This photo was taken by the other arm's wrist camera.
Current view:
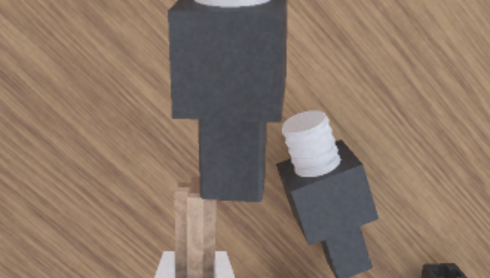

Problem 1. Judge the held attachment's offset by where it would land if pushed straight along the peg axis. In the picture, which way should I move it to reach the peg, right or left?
left
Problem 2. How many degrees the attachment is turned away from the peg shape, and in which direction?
9° clockwise
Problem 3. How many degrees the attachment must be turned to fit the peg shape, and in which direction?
9° counterclockwise
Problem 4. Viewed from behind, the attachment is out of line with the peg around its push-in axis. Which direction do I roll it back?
Counterclockwise
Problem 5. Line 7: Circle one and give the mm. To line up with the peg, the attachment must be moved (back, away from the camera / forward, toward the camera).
Back, away from the camera, 2.4 mm
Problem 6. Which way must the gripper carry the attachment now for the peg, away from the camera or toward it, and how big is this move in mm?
Away from the camera, 2.4 mm.
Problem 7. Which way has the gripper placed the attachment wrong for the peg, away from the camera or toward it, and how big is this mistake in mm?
Toward the camera, 2.4 mm.
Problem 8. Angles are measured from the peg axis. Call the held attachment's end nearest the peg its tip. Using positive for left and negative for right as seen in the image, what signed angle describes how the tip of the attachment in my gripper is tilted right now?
-2°
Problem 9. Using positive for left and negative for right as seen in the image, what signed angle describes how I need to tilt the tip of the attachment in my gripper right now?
2°
